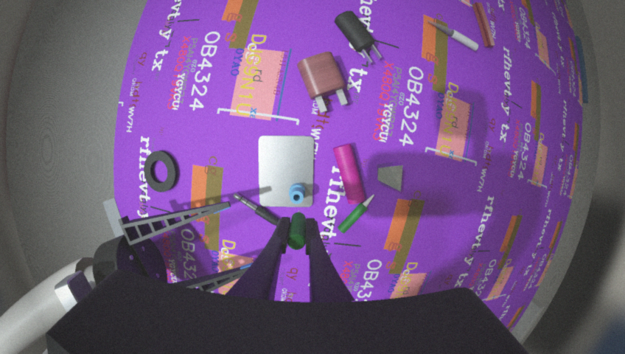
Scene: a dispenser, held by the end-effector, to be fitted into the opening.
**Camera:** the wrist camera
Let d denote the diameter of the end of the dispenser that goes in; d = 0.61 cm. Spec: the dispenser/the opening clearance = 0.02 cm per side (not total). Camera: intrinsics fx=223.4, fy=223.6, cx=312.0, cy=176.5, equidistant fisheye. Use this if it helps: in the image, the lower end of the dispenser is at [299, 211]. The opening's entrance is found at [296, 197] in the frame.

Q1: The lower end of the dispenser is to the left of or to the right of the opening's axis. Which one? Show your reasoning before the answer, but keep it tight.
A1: Leading end at [299, 211], opening at [296, 197]
Gap along the axis ≈ 29.8 mm
Pushed straight in, it lands at [299, 200]
Its miss has a component of 3.2 px right
Scale that way ≈ 1.07 px/mm
Offset = 3.2 / 1.07 = 3.0 mm
Final answer: Right
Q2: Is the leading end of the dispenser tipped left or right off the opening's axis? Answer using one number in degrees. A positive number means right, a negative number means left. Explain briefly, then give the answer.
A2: Leading end at [299, 211]
50 mm back along its center line: [296, 239]
If it were straight, that would be at [298, 238]
The difference has a component of 1.7 px left
At about 1.66 px/mm, that's 1.7 / 1.66 = 1.0 mm
Its back end leans asin(1.0 / 50) = 1° that way, so its leading end points right
Final answer: 1
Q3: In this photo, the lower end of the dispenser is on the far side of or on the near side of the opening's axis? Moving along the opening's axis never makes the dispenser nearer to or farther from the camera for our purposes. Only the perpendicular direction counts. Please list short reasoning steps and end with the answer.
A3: Leading end at [299, 211], opening at [296, 197]
Gap along the axis ≈ 29.8 mm
Pushed straight in, it lands at [299, 200]
Its miss has a component of 3.0 px to the far side
Scale that way ≈ 1.02 px/mm
Offset = 3.0 / 1.02 = 2.9 mm
Final answer: Far side
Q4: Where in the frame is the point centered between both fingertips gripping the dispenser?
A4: [298, 222]
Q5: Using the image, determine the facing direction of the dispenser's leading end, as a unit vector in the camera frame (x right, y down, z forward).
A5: [-0.02, -0.20, 0.98]
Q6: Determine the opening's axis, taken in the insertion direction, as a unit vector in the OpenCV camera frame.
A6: [-0.05, -0.18, 0.98]
